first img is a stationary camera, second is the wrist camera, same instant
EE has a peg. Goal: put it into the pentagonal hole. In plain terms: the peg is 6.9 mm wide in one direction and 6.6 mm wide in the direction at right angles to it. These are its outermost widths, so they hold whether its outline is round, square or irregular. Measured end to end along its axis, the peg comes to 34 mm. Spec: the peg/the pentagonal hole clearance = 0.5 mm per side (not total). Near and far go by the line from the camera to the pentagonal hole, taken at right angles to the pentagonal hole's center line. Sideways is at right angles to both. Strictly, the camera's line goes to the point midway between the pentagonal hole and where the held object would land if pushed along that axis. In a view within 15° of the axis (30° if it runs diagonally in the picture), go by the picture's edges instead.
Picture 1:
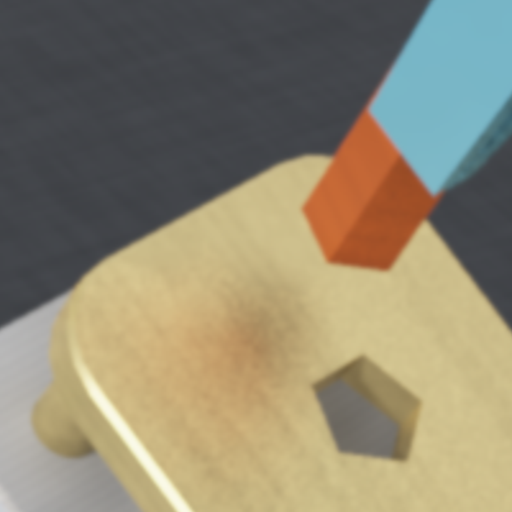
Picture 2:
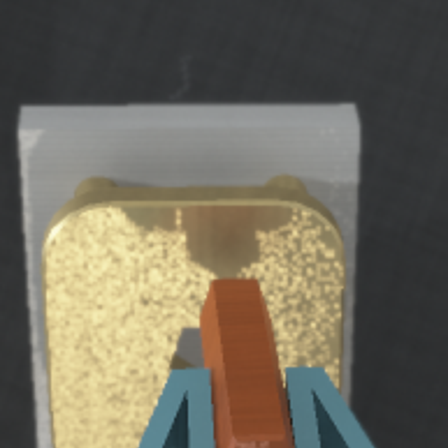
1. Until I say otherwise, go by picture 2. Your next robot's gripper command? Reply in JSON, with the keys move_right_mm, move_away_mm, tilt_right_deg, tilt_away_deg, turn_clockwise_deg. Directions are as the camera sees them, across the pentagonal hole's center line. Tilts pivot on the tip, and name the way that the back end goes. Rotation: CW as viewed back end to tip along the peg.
{"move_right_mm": -3.0, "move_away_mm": 9.2, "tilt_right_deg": -1, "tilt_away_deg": 5, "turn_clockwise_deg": 0}
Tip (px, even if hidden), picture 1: [350, 233]
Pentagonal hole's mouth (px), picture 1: [368, 410]
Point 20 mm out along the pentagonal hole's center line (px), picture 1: [506, 265]
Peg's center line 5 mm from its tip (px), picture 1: [379, 189]
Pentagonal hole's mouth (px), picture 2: [207, 355]
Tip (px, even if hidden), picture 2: [234, 305]
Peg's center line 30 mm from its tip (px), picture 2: [255, 444]
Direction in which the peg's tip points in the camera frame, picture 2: [-0.10, -0.47, 0.88]
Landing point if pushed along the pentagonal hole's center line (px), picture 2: [231, 273]
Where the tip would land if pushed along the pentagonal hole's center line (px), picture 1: [308, 281]
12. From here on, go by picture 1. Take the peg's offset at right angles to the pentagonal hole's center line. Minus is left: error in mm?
-9 mm
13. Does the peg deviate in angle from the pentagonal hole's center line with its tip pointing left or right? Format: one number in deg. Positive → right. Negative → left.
5
